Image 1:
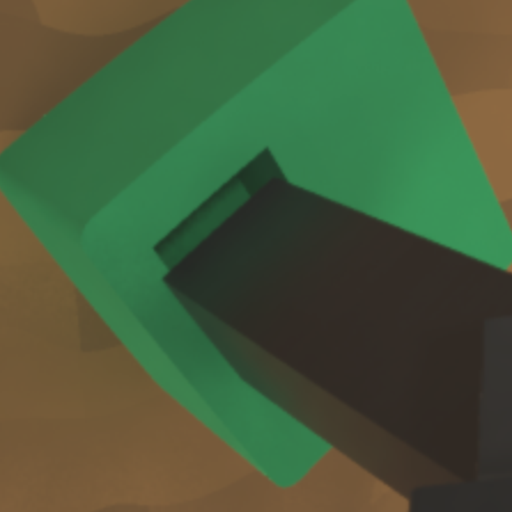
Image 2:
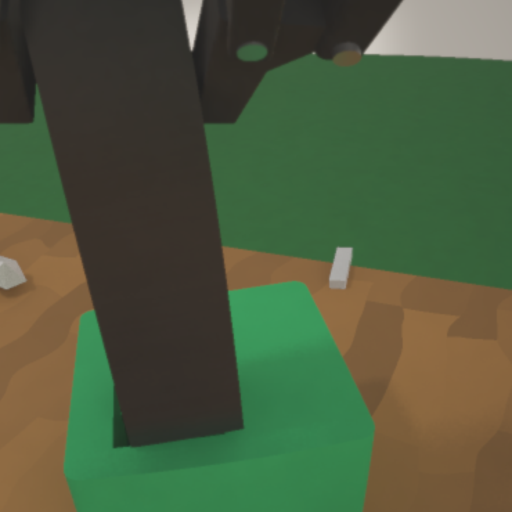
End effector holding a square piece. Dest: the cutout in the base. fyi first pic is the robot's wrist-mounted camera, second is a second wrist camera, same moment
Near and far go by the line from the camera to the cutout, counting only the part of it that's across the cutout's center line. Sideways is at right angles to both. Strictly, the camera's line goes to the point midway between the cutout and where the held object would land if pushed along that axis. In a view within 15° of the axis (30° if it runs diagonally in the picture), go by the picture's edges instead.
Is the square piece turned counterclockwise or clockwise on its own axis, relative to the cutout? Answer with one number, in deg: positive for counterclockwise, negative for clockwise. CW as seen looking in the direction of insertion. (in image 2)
1

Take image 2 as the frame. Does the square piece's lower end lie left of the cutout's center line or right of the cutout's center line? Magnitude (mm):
4 mm right

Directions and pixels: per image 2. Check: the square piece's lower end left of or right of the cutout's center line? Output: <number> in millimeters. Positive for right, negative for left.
4

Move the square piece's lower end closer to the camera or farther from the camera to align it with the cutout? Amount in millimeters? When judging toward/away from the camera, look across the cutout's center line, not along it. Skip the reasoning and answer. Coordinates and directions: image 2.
2 mm farther

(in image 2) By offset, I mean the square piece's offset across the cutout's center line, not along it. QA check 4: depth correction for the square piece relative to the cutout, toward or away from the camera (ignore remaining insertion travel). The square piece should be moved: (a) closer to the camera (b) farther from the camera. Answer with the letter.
b

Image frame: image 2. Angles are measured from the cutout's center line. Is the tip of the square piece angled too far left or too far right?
Too far right
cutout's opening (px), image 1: (247, 251)
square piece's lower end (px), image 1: (256, 280)
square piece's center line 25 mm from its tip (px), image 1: (333, 324)
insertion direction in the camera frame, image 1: [-0.69, -0.31, 0.65]
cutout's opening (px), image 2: (165, 405)
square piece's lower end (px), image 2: (182, 402)
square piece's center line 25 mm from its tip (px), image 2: (166, 319)
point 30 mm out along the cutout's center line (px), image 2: (149, 305)
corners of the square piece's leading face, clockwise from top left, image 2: (128, 377), (227, 360), (244, 429), (131, 448)
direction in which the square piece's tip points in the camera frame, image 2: [0.20, 0.89, 0.42]
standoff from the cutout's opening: 2 mm
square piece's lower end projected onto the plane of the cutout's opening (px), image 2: (183, 408)
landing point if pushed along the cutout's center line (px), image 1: (250, 276)
